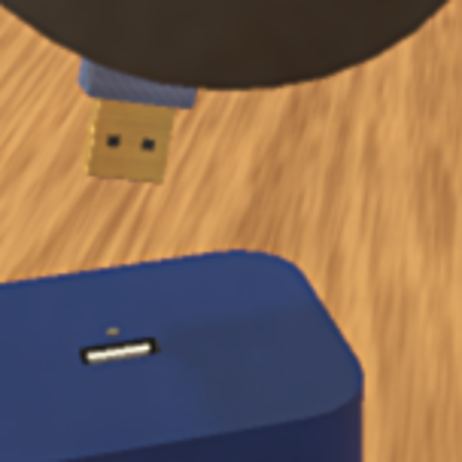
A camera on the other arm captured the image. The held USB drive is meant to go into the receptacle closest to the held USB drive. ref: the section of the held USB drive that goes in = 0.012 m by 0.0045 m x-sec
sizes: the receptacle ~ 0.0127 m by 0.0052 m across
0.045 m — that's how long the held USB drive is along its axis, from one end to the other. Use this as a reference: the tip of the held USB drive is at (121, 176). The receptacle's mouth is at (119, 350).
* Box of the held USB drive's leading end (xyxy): [80, 168, 163, 184]
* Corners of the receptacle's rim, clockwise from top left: (77, 348), (155, 336), (162, 352), (82, 365)
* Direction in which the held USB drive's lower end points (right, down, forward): [-0.20, 0.95, 0.23]
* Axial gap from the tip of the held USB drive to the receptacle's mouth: 29.7 mm
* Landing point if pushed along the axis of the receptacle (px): (133, 345)
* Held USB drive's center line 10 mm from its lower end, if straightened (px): (117, 114)

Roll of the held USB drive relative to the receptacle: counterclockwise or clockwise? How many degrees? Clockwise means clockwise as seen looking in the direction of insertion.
0°

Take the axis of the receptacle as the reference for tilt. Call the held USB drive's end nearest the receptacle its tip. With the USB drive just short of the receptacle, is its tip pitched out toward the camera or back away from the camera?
Out toward the camera

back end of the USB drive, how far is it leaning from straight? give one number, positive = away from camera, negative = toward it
+11°

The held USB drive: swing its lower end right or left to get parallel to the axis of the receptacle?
Right

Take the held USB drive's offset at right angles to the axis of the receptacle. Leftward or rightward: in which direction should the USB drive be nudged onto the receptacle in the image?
Leftward

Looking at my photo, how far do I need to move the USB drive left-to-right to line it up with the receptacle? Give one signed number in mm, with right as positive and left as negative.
-2.3 mm

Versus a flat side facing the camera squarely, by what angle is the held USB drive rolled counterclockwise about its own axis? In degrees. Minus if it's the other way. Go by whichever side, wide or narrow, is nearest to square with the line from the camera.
14
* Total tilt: 17°
